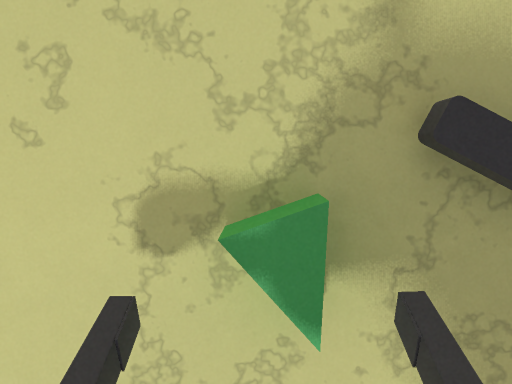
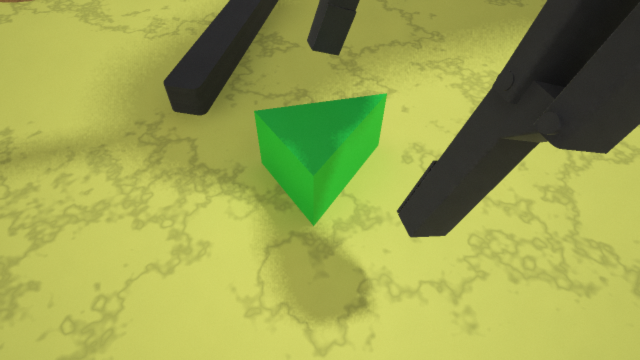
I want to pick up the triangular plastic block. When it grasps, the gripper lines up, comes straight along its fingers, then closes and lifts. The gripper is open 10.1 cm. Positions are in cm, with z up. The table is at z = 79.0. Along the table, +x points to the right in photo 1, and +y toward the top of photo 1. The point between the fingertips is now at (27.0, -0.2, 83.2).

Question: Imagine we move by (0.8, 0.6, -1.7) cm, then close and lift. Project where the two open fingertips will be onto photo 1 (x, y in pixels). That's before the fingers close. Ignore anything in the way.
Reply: (168, 282) and (402, 278)

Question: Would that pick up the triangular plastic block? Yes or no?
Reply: Yes
